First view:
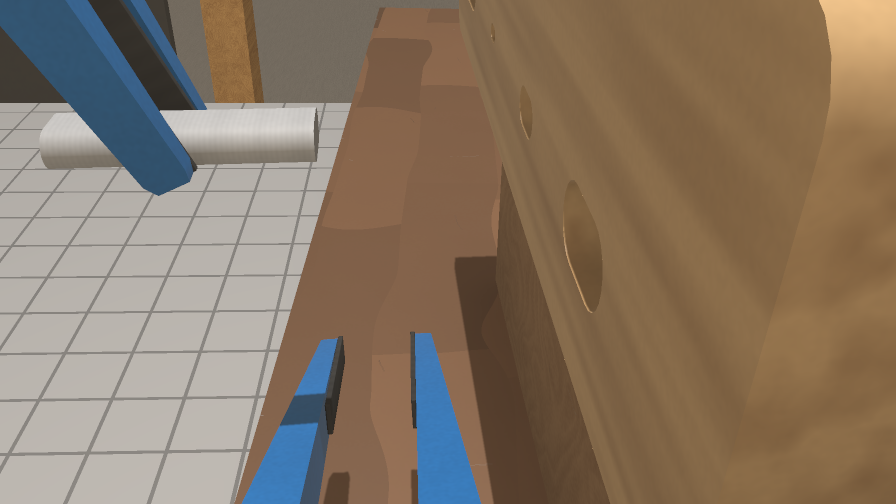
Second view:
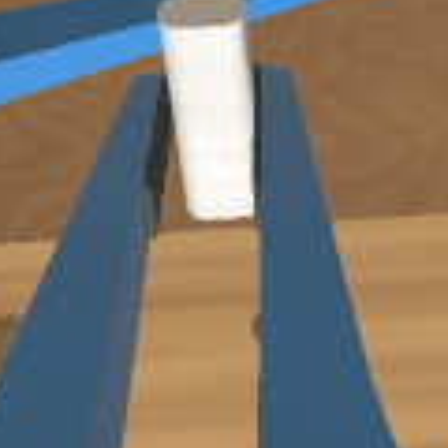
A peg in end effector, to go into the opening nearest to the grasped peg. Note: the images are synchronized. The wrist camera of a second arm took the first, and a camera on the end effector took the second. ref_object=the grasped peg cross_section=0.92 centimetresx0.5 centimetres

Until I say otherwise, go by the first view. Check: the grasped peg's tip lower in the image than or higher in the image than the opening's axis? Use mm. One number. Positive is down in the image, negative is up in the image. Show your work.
Tip at (316,134), opening at (525,112)
Gap along the axis ≈ 27.8 mm
Pushed straight in, it lands at (533,129)
Its miss has a component of 17.2 px down in the image
Scale that way ≈ 7.66 px/mm
Offset = 17.2 / 7.66 = 2.2 mm
So: 2.2

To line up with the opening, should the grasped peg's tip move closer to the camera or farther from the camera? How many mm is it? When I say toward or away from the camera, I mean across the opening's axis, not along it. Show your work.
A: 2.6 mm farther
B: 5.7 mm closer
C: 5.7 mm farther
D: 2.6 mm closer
The first view: tip at (316,134), opening at (525,112)
The second view: tip at (225,200), opening at (288,325)
Let g be the gap along the axis, d the offset away from the first view's camera, and s the offset downward in the first view
s ≈ 2.2 mm
In the first view it looks 26.3 mm out along the axis: 0.98 g + 0.18 d = 26.3
In the second view it looks -6.1 mm across the axis (right is positive): 0.93 d - 0.38 s = -6.1
Solving: g = 27.9 mm, d = -5.7 mm
So: C

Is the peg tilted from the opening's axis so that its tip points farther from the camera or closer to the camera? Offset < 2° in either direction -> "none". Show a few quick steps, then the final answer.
If it were straight, the peg would be seen about 94° from end-on
It's seen about 94° from end-on
Its back end leans 94 - 94 = 0°
So: none
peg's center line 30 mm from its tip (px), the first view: (70,140)
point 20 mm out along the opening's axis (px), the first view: (377,115)
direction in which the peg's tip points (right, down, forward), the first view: [1.00, -0.04, 0.08]
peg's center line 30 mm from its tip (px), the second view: (203,23)
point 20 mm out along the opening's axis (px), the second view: (281,234)
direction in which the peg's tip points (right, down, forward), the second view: [0.02, 0.74, 0.67]
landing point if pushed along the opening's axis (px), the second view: (242,330)

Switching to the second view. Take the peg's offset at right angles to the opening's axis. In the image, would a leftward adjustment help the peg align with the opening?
No

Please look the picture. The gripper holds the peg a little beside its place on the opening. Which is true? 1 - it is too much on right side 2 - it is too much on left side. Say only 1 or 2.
2
